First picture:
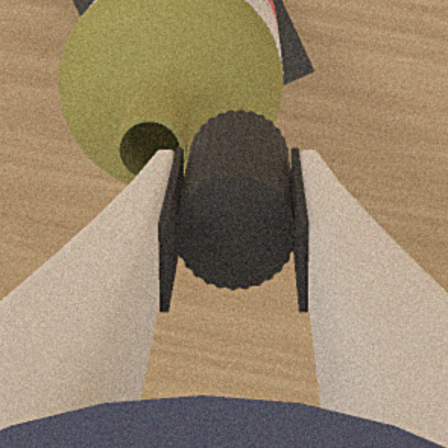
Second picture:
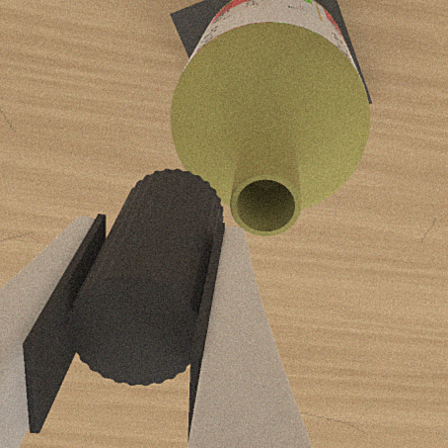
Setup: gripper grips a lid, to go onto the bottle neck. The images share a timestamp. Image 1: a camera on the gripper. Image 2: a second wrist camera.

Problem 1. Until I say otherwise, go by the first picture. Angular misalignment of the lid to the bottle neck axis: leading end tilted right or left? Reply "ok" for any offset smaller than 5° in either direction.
ok

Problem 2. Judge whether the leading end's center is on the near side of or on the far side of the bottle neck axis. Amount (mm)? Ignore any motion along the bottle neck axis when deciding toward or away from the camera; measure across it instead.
Near side, 3.2 mm

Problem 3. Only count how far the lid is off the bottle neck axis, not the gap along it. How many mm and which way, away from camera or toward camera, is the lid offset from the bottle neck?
3.2 mm toward the camera.

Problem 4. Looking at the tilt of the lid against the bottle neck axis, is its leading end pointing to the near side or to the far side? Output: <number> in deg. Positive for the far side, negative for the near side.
0
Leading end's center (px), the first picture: [239, 157]
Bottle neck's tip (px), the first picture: [149, 150]
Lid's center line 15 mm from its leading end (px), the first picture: [237, 194]
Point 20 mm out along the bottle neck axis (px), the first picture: [133, 200]
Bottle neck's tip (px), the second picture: [265, 206]
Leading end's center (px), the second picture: [174, 212]
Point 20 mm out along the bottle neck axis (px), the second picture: [261, 279]
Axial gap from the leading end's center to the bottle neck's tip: 3.7 mm
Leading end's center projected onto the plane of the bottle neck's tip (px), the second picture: [178, 201]
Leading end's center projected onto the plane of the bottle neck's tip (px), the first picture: [239, 148]
